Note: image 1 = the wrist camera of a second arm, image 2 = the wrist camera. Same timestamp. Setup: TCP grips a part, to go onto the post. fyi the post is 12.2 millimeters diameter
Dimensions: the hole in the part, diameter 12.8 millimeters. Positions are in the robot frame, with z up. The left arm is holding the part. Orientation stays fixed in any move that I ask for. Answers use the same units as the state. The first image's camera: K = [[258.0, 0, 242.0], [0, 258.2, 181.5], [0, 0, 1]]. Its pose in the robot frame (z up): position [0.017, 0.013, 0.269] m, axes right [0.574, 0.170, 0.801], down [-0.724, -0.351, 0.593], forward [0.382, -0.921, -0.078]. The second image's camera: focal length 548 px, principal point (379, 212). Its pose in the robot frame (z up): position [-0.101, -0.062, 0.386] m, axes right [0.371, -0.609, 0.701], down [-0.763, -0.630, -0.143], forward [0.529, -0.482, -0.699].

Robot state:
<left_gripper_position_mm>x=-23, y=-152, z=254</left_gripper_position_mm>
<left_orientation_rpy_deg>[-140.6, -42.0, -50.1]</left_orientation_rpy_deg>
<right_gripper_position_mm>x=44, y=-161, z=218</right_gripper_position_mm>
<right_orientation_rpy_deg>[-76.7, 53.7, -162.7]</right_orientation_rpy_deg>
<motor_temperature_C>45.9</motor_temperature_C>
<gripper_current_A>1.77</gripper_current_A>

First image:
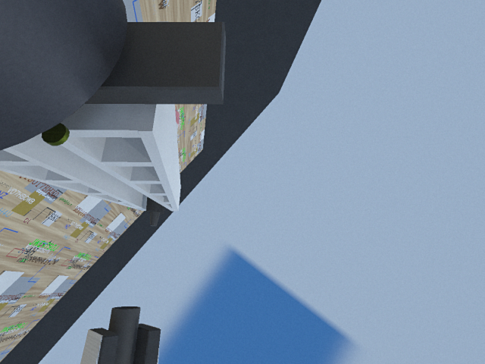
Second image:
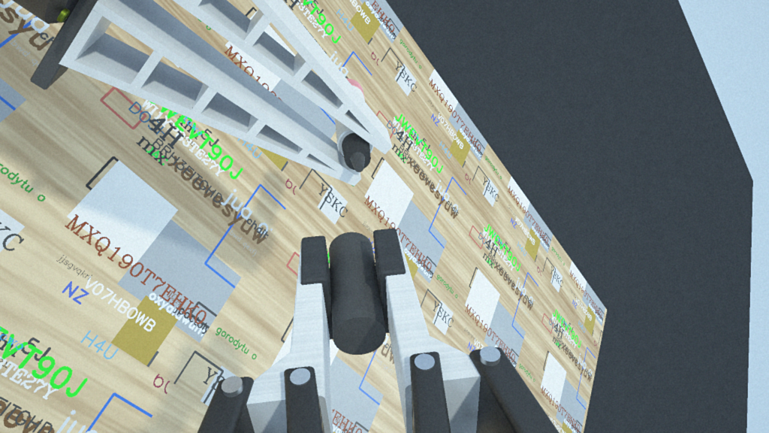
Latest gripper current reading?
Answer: 1.77 A
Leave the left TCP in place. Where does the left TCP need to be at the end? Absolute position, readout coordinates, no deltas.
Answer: x=-23, y=-152, z=254
